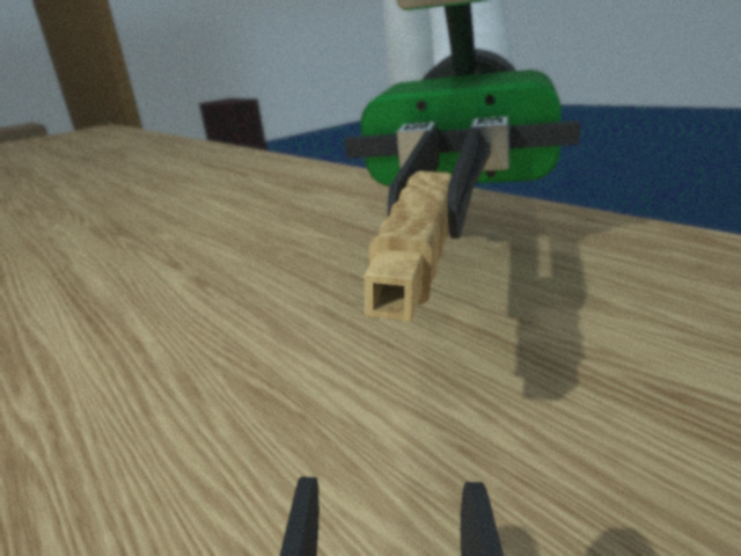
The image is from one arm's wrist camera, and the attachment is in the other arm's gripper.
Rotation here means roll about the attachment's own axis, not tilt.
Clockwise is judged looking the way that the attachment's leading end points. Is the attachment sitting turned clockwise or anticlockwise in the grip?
anticlockwise
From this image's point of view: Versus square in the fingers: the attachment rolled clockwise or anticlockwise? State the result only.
clockwise
